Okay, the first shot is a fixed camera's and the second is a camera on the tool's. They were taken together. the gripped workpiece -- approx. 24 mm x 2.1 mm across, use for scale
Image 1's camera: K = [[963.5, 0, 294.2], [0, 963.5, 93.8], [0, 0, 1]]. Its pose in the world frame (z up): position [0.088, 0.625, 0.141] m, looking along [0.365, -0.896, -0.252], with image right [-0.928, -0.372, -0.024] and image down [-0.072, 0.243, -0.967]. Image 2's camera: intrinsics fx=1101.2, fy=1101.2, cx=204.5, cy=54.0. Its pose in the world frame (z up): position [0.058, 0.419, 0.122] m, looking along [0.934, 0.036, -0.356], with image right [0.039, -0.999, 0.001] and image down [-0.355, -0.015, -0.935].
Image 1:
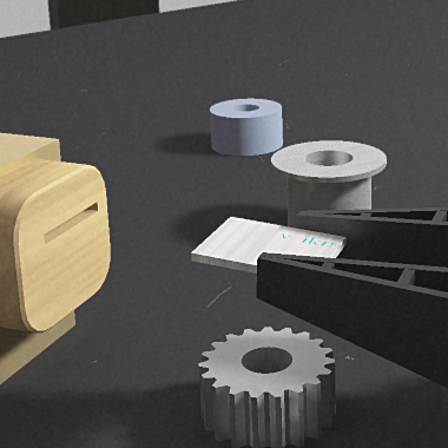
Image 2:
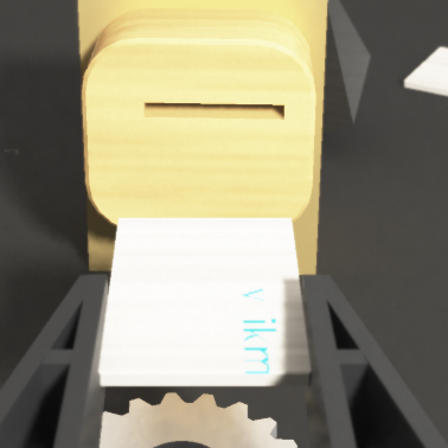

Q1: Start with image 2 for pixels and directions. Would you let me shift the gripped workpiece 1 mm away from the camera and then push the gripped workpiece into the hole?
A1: No. Tilt the gripped workpiece's tail end 2.4° left and 3.4° towards the camera, pivoting on its leading end. Then make that move, and push it straight in.
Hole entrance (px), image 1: x=72, y=222
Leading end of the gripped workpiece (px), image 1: x=211, y=237
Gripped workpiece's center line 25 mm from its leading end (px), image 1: x=304, y=255
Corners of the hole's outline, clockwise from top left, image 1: x=43, y=234, x=97, y=201, x=98, y=211, x=44, y=244
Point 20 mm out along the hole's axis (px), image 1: x=136, y=231
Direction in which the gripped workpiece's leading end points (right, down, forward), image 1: [-0.94, -0.12, 0.31]
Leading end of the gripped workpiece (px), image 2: x=205, y=223
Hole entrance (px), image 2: x=214, y=110
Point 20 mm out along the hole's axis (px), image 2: x=210, y=161
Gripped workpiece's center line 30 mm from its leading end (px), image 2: x=205, y=367
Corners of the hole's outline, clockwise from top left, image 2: x=143, y=102, x=284, y=104, x=284, y=119, x=144, y=117
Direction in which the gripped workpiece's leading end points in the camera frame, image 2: [0.00, -0.41, 0.91]
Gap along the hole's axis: 42 mm
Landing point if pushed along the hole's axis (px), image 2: x=214, y=104
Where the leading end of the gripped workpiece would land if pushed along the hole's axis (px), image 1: x=71, y=218
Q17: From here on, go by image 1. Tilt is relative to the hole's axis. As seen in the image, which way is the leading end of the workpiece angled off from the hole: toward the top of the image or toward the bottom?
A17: top
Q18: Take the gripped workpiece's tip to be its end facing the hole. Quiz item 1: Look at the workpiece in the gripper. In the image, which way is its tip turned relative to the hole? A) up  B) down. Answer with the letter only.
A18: A
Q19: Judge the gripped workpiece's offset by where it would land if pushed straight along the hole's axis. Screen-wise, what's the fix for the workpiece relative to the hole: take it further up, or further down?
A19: Take it further down on the screen.
